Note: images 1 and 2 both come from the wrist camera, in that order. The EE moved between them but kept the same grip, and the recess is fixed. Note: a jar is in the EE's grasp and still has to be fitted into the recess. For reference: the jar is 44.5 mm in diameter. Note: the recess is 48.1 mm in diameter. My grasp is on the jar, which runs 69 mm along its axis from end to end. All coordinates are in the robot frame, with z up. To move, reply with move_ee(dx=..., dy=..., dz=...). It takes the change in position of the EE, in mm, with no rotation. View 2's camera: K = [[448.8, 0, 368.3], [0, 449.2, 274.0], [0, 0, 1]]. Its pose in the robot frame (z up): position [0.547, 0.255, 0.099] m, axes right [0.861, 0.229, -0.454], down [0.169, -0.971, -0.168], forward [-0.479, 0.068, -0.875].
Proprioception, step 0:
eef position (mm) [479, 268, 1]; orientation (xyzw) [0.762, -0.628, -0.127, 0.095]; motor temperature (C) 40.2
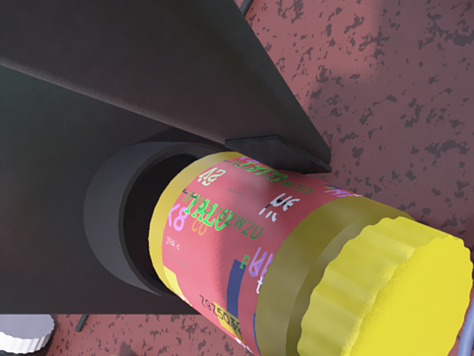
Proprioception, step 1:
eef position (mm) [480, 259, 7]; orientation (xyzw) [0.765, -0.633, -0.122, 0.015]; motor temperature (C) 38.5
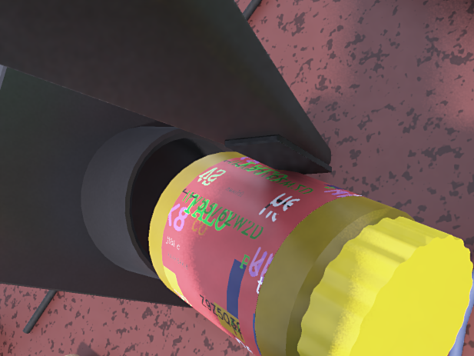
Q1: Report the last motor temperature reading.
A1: 38.5 C
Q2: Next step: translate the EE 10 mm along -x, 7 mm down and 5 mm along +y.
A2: move_ee(dx=-10, dy=5, dz=-7)
